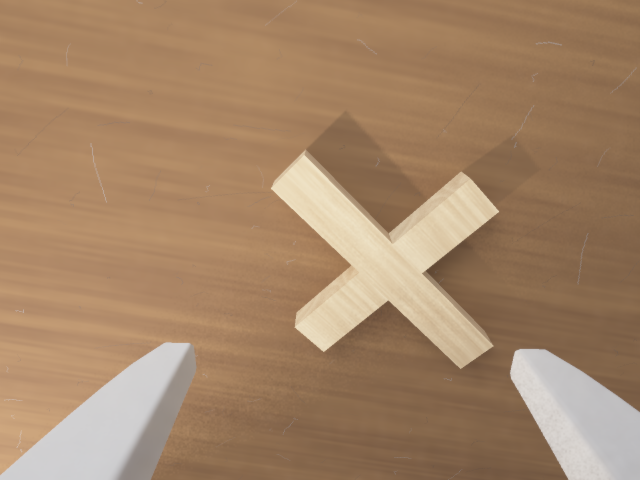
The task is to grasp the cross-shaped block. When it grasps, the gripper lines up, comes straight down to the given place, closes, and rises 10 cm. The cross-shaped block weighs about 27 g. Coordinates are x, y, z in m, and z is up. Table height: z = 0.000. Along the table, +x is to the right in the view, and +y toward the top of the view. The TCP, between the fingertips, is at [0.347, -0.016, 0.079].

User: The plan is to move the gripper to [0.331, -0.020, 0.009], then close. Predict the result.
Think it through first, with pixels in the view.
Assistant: Open fingertips: [205, 260] and [402, 263]
Their height above the table: 0.009 m
Way in: a finger hits the cross-shaped block at [404, 275].
Answer: A finger hits the cross-shaped block on the way in.
